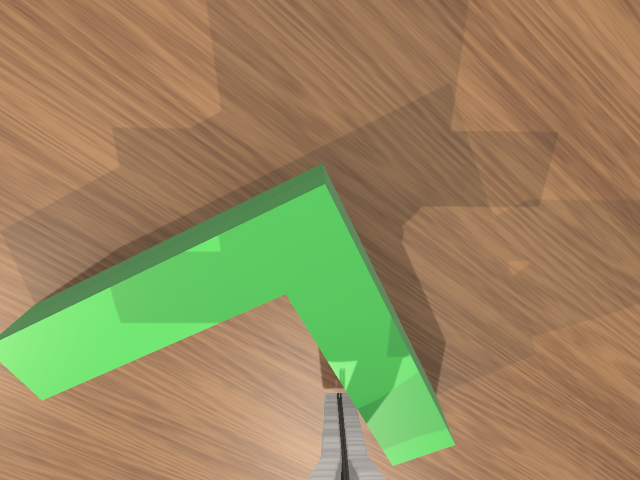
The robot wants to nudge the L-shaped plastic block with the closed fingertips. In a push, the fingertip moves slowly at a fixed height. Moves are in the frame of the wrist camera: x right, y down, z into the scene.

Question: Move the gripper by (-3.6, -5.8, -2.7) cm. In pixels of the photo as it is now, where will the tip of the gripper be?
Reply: (214, 244)

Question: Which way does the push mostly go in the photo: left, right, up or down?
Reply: up

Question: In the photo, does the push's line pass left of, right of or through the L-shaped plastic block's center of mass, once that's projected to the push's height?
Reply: Through it

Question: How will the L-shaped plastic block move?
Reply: It slides along with almost no turn.
